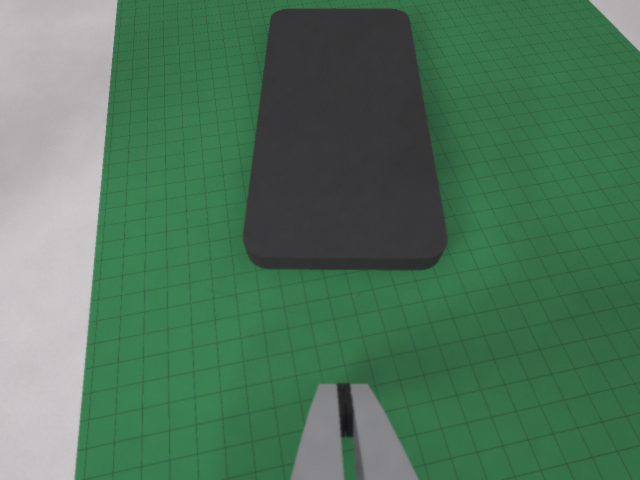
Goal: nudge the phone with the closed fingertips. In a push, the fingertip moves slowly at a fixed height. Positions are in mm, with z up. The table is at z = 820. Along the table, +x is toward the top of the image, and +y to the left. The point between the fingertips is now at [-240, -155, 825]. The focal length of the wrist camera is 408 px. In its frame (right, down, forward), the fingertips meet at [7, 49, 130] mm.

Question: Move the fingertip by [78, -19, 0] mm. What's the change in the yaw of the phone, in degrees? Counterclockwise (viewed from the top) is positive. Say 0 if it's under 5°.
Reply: 6

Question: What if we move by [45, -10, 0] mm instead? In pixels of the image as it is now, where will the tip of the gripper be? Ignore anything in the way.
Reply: [366, 267]
